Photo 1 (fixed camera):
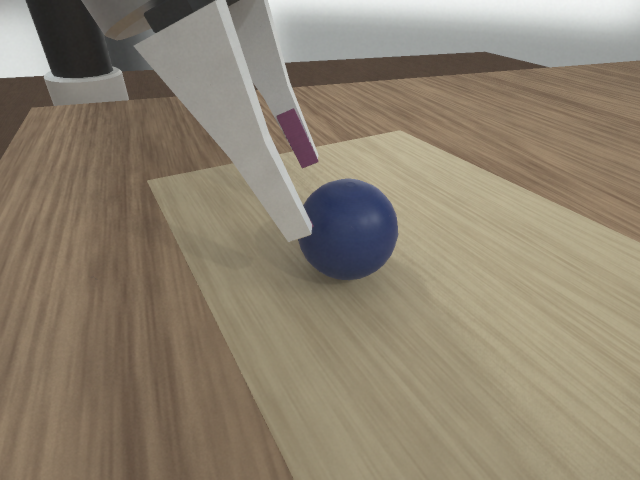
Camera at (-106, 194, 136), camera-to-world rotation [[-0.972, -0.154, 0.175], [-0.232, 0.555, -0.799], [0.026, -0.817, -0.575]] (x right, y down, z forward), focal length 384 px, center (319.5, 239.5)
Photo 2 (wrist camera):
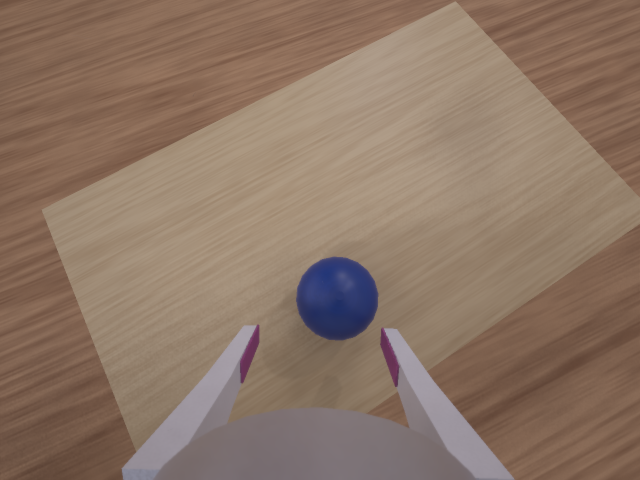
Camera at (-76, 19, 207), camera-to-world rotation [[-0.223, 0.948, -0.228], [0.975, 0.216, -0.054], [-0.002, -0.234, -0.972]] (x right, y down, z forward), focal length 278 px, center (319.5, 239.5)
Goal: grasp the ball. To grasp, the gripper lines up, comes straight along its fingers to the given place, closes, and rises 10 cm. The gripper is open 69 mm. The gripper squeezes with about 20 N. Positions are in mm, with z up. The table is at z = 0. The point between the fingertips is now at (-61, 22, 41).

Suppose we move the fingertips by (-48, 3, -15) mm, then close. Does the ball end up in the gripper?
No.
